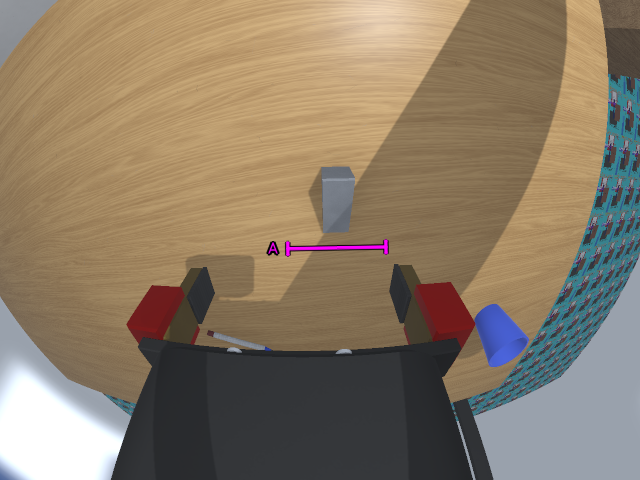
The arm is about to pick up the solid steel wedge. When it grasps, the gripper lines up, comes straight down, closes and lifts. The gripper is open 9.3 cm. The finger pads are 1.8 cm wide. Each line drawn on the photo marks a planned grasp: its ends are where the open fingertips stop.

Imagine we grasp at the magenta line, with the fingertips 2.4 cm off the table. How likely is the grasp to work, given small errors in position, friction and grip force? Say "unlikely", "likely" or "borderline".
unlikely
